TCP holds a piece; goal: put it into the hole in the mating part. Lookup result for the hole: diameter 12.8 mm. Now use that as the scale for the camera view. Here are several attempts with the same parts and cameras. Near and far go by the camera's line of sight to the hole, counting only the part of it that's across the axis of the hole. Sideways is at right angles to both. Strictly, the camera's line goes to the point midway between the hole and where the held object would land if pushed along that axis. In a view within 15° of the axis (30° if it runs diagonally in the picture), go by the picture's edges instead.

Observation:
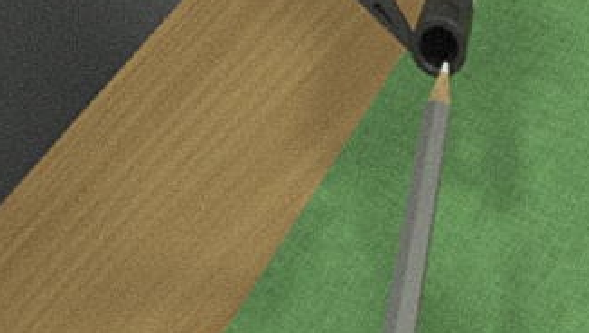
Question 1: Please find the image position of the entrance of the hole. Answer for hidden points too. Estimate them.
(438, 49)
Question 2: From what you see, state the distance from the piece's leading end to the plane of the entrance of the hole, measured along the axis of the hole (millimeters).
12.0 mm

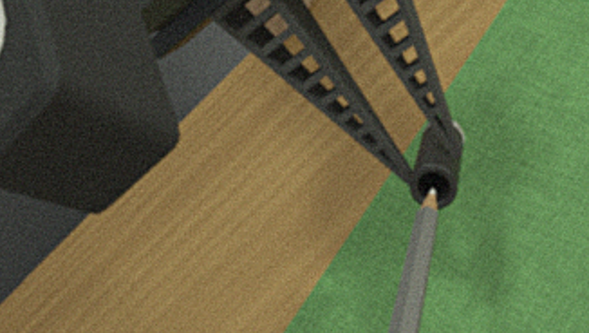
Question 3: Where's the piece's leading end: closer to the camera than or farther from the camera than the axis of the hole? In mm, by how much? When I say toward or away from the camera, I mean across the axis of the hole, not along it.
0.0 mm
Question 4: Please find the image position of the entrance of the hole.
(433, 188)
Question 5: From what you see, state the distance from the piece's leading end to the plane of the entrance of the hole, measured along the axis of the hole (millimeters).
1.7 mm

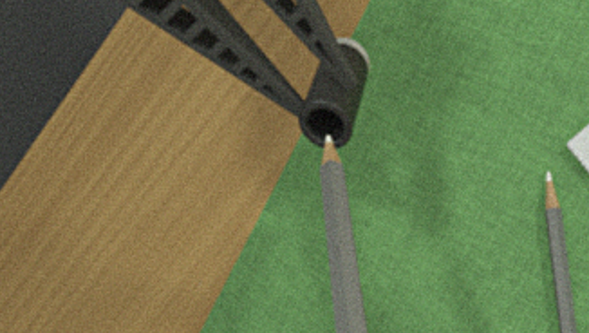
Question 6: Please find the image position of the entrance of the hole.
(325, 126)
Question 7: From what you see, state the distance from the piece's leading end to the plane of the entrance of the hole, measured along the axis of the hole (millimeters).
5.3 mm

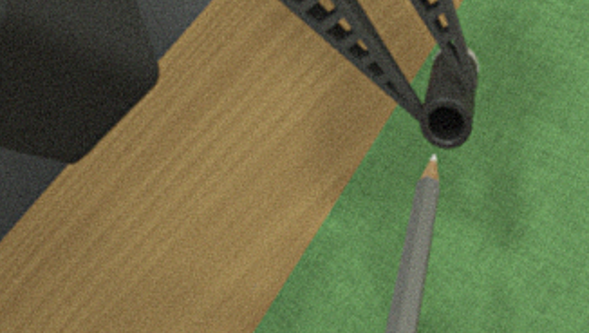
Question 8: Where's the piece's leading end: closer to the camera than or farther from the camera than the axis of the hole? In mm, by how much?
farther, 11.3 mm
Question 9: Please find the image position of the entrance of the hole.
(445, 125)
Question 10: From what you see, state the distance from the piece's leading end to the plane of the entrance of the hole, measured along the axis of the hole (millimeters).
2.2 mm

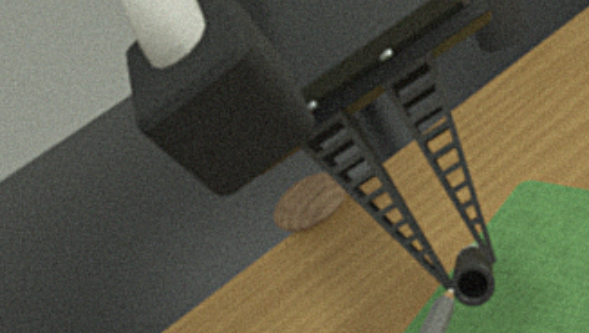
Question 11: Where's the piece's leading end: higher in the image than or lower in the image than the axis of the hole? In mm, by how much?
lower, 1.9 mm
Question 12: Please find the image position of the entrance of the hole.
(473, 285)
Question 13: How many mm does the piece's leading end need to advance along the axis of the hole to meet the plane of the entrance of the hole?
Can't tell exactly when looking along the axis: about 0 to 19 mm. A look from the side would settle it.

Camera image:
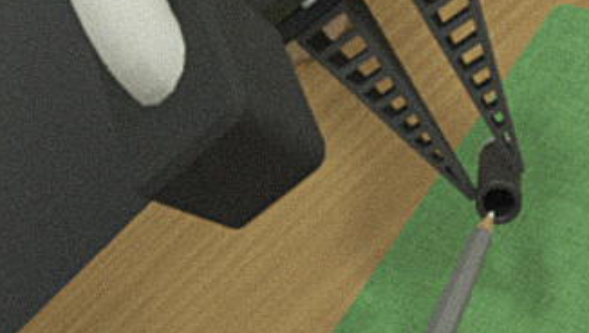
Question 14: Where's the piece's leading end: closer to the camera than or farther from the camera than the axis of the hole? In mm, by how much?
farther, 0.8 mm
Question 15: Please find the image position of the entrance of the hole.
(498, 204)
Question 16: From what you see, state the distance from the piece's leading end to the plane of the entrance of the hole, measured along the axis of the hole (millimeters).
6.1 mm

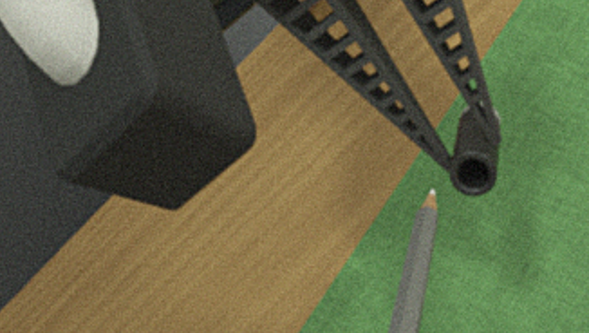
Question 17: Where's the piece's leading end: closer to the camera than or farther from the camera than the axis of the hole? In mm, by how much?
farther, 5.6 mm
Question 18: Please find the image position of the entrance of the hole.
(473, 175)
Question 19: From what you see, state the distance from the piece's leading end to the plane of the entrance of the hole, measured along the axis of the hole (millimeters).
7.2 mm
